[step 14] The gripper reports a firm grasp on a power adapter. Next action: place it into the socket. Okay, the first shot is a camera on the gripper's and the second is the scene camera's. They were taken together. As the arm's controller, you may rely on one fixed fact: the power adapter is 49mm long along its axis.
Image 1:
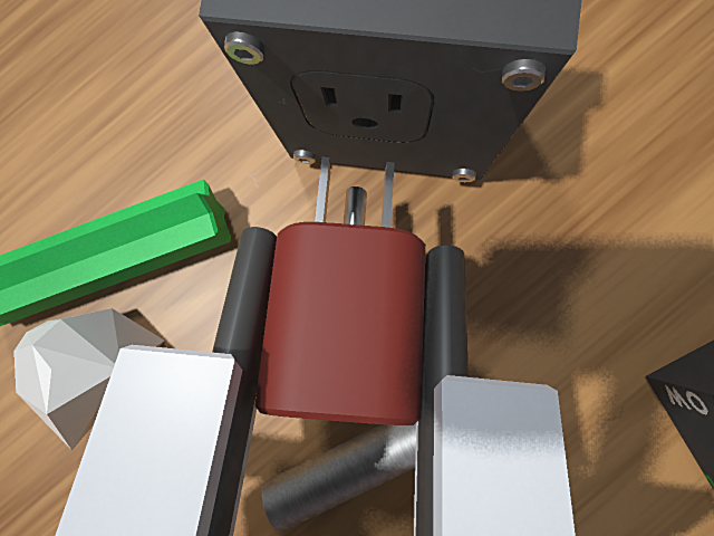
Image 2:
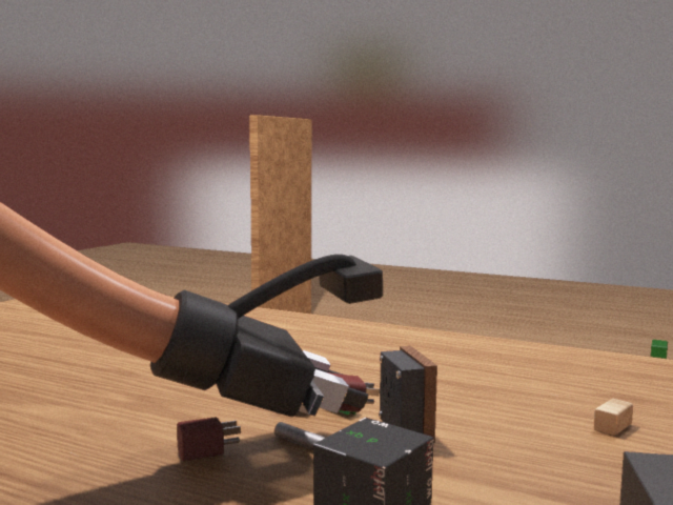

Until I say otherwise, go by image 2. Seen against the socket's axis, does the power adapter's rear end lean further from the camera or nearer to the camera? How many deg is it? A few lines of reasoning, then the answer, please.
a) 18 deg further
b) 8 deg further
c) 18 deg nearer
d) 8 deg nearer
If it were straight, the power adapter would be seen about 72° from end-on
It's seen about 64° from end-on
Its rear end leans 72 - 64 = 8° nearer to the camera, so its leading end points further from the camera
=> d
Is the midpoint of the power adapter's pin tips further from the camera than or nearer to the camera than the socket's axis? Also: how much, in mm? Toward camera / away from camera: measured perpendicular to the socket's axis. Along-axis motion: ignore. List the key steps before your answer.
Image 2: leading end at [375, 395], socket at [388, 388]
Image 1: leading end at [357, 177], socket at [363, 112]
Let g be the gap along the axis, d the offset away from image 2's camera, and s the offset downward in image 2
s ≈ 4.9 mm
In image 2 it looks 12.2 mm out along the axis: 0.95 g + 0.33 d = 12.2
In image 1 it looks 0.6 mm across the axis (right is positive): -0.89 d + 0.46 s = 0.6
Solving: g = 12.2 mm, d = 1.9 mm
=> 1.9 mm further
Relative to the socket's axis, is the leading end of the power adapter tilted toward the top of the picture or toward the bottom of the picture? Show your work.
Leading end at [375, 395]
10 mm back along its center line: [364, 394]
If it were straight, that would be at [364, 396]
The difference has a component of 1.9 px toward the top of the picture
At about 1.18 px/mm, that's 1.9 / 1.18 = 1.6 mm
Its rear end leans asin(1.6 / 10) = 9° that way, so its leading end points toward the bottom of the picture
=> down
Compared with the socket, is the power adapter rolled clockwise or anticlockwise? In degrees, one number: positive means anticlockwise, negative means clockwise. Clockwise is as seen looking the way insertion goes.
-4
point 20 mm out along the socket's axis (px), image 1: [350, 208]
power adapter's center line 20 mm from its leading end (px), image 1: [350, 267]
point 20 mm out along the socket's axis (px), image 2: [366, 390]
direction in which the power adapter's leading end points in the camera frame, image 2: [0.92, 0.15, 0.36]
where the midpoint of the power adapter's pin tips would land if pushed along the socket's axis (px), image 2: [388, 394]
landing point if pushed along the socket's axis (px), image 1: [365, 122]
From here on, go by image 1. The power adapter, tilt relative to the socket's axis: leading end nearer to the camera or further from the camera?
further
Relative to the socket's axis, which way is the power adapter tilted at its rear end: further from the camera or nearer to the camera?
nearer
